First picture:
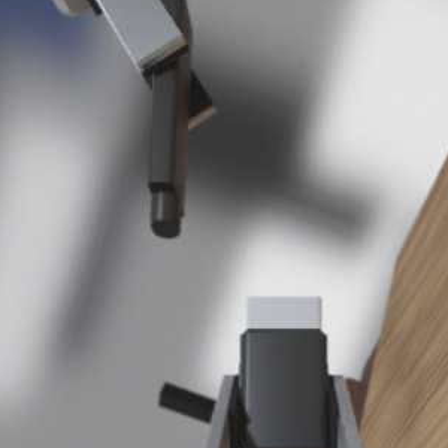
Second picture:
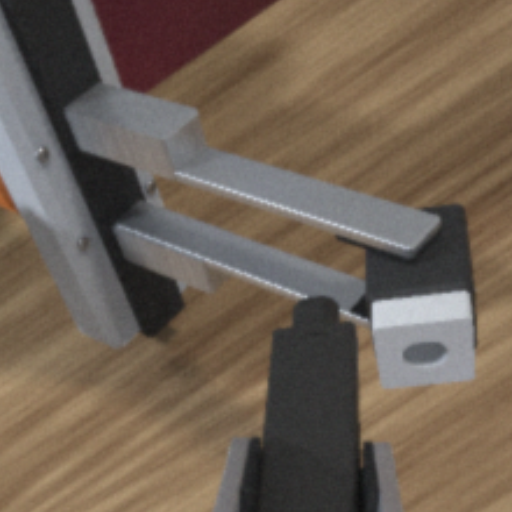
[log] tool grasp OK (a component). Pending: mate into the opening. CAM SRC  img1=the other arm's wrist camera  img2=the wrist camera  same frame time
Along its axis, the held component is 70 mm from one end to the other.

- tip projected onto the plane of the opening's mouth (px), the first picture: (162, 281)
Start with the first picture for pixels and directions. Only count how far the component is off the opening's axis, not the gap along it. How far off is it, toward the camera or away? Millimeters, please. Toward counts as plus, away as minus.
+18.0 mm
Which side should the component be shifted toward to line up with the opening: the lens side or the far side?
the far side
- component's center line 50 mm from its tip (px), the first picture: (173, 69)
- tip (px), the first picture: (165, 229)
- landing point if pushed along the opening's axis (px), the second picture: (318, 264)
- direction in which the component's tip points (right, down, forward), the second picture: [0.03, -0.80, 0.60]
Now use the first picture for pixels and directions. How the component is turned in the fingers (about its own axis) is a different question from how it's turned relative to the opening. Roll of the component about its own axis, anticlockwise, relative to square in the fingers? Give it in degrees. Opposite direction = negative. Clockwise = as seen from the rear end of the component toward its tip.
10
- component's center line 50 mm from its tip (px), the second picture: (309, 497)
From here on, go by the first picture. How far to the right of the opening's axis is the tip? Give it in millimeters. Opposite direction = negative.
-33.4
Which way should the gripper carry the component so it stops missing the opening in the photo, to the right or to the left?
It should carry it to the right.
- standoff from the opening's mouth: 14.8 mm
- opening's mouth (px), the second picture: (425, 354)
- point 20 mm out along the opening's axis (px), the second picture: (429, 415)
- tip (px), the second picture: (316, 309)
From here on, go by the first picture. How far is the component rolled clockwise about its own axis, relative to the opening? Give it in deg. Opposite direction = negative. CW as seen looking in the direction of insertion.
1
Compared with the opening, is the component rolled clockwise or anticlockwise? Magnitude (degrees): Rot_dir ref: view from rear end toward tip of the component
clockwise, 1°
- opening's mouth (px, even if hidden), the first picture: (283, 311)
